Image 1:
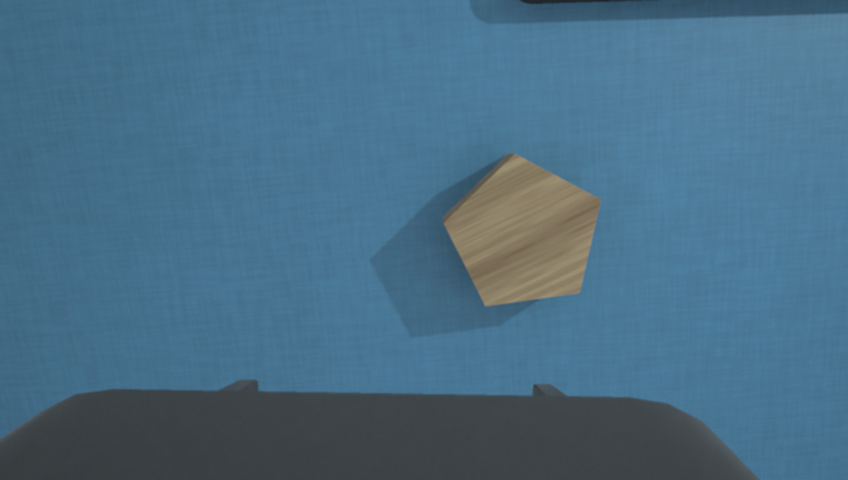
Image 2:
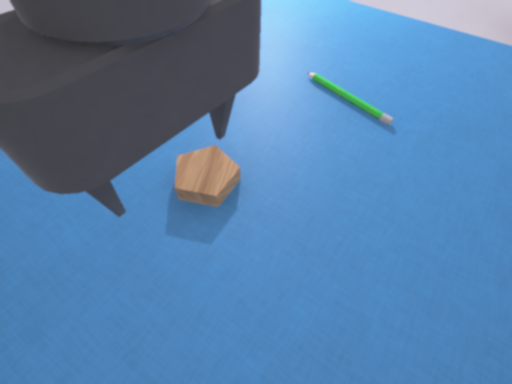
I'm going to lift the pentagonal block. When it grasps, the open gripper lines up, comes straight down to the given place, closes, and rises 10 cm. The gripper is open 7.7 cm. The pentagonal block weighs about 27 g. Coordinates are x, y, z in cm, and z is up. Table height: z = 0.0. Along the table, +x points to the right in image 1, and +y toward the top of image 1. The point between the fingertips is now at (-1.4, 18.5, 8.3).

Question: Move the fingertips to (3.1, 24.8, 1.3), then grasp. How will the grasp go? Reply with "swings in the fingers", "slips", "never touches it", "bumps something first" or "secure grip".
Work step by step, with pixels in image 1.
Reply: Open fingertips: (424, 155) and (619, 157)
Their height above the table: 1.3 cm
Way in: clear.
The fingers overlap it by 0.5 cm from their tips.
They meet a corner or a slope.
That's too steep for friction to hold.
Answer: slips

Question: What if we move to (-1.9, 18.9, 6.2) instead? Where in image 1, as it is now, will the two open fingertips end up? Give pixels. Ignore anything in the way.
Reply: (266, 343) and (505, 346)

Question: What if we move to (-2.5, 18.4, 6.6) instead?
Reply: (242, 363) and (485, 367)

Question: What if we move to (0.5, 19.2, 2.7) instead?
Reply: (355, 301) and (552, 304)

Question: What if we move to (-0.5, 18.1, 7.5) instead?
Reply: (298, 385) and (557, 389)

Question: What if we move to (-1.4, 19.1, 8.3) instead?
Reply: (257, 366) and (533, 370)

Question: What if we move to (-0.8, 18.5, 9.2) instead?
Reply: (269, 402) and (562, 407)

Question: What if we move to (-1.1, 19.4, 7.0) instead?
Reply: (281, 337) and (534, 340)
